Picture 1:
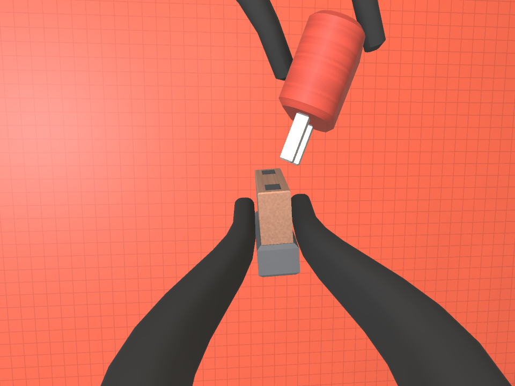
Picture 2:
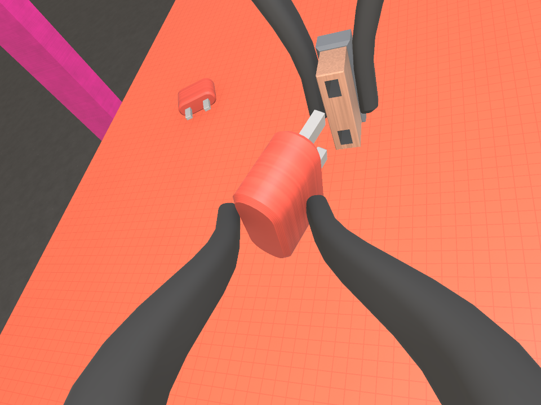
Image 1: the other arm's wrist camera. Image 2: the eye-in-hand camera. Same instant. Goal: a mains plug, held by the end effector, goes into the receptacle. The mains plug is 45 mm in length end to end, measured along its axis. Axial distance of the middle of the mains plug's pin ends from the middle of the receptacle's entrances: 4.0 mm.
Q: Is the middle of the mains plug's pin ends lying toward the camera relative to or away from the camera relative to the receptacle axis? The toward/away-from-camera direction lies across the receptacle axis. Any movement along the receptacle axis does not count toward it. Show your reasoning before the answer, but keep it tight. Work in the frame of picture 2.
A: Picture 2: tip at [322, 135], receptacle at [339, 114]
Picture 1: tip at [290, 162], receptacle at [270, 178]
Let g be the gap along the axis, d the offset away from picture 2's camera, and s the offset to the right in picture 2
s ≈ -5.4 mm
In picture 2 it looks 8.1 mm out along the axis: 0.6 g + 0.8 d + 0.02 s = 8.1
In picture 1 it looks 5.2 mm out along the axis: 0.97 g + 0.22 d + 0.06 s = 5.2
Solving: g = 4.1 mm, d = 7.2 mm
=> Away
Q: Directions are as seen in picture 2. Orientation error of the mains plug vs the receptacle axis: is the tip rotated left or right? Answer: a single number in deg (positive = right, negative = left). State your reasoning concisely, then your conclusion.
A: Tip at [322, 135]
30 mm back along its center line: [282, 198]
If it were straight, that would be at [313, 194]
The difference has a component of 31.8 px left
At about 2.95 px/mm, that's 31.8 / 2.95 = 10.8 mm
Its back end leans asin(10.8 / 30) = 21° that way, so its tip points right
=> 21
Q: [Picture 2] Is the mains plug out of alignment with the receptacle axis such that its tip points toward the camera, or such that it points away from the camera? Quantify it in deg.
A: Toward, 16°
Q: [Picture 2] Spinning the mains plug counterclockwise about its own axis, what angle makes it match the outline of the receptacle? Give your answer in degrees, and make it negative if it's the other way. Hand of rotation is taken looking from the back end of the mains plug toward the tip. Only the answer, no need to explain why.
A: 15
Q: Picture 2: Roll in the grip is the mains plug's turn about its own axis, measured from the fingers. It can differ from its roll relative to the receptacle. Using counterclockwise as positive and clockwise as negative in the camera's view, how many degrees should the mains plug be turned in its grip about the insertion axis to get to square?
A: -9°
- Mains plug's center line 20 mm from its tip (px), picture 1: [311, 107]
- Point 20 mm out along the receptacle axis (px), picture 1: [266, 118]
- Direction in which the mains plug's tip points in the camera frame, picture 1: [-0.35, 0.93, 0.09]
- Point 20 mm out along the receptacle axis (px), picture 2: [335, 150]
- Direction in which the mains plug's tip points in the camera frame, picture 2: [0.50, -0.79, 0.34]
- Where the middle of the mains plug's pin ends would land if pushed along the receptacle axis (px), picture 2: [322, 128]
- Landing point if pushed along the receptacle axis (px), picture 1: [290, 173]
